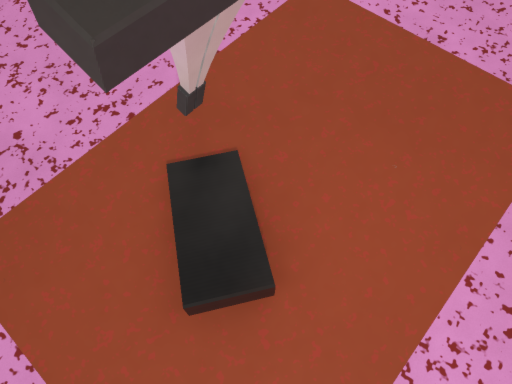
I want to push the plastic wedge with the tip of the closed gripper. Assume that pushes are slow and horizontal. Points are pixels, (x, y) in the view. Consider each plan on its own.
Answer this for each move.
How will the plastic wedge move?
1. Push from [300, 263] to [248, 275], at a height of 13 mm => It slides, and turns clockwise by about 15° (seen from above).
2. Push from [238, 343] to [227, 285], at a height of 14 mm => It slides along with almost no turn.
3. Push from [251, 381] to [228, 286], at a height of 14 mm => It slides along with almost no turn.
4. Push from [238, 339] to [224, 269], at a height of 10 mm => It slides along with almost no turn.
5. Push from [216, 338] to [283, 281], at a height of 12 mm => It slides, and turns counterclockwise by about 15° (seen from above).
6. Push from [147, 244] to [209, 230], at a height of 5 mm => It slides, and turns clockwise by about 20° (seen from above).
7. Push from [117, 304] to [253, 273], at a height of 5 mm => It slides, and turns counterclockwise by about 45° (seen from above).
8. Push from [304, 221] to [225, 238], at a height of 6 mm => It slides along with almost no turn.
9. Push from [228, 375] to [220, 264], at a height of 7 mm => It slides along with almost no turn.
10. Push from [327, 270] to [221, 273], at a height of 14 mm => It slides, and turns clockwise by about 30° (seen from above).
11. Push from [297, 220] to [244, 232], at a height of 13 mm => It slides along with almost no turn.
